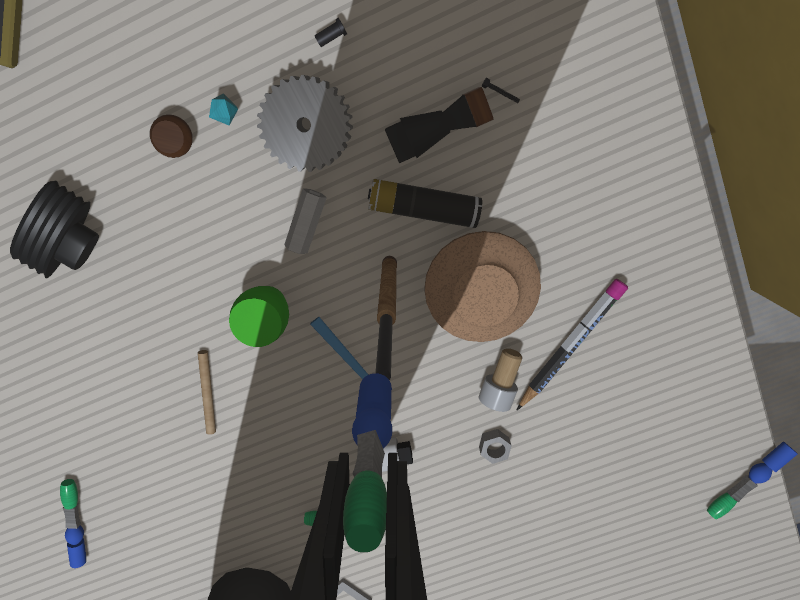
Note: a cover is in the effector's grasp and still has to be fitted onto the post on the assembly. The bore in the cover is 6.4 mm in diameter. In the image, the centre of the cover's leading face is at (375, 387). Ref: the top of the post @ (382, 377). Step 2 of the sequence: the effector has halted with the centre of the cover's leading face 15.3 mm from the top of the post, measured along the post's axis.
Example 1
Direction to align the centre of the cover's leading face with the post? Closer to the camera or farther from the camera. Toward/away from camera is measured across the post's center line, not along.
farther
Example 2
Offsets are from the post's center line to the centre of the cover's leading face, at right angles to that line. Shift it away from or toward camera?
Away
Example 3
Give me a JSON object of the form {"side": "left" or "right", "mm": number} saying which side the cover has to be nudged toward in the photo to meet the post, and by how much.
{"side": "right", "mm": 2.4}
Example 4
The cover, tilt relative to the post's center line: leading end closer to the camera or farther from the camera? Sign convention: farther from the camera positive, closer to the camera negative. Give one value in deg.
0
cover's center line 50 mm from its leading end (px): (368, 477)
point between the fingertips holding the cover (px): (368, 471)
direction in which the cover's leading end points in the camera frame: [0.00, -0.33, 0.94]
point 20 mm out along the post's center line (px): (381, 404)
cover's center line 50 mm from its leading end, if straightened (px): (368, 477)
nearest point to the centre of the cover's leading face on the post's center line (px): (381, 398)
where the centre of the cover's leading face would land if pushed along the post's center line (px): (377, 367)
